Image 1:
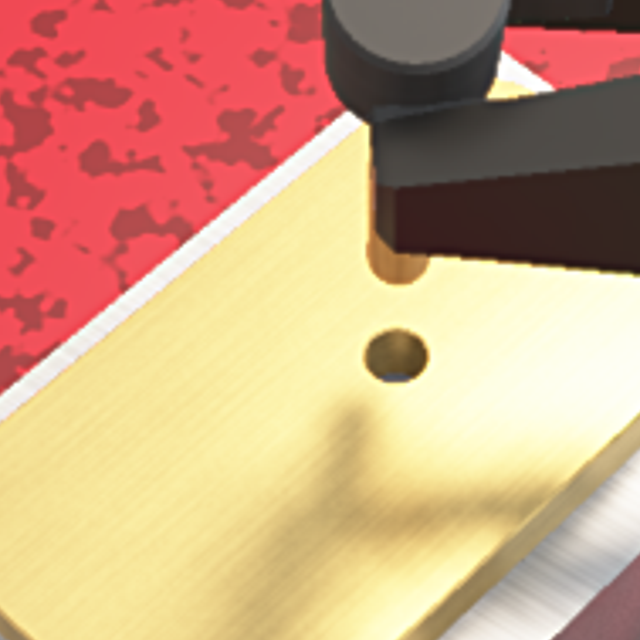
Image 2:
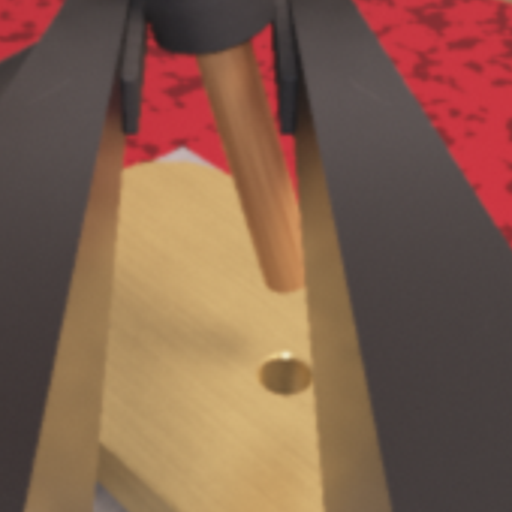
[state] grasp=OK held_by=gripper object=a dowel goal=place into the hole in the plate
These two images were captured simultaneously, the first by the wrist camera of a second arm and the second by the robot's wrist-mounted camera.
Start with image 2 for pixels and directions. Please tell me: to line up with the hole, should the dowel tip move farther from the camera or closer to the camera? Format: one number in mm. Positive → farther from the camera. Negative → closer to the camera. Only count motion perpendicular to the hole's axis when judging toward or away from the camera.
0

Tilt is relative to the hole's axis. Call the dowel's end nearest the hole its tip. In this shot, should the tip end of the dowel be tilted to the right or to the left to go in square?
It should be tilted to the left.
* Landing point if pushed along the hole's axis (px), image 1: x=397, y=355
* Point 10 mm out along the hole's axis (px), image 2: x=287, y=311
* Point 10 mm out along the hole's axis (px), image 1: x=397, y=293
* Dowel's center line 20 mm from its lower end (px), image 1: x=405, y=150
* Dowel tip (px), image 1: x=398, y=255

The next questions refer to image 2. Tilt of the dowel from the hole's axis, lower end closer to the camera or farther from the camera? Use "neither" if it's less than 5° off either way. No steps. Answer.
neither
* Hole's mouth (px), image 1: x=396, y=355
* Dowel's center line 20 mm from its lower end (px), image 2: x=249, y=136
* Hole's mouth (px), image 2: x=285, y=374
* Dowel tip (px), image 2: x=289, y=275
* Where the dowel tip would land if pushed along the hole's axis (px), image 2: x=285, y=374
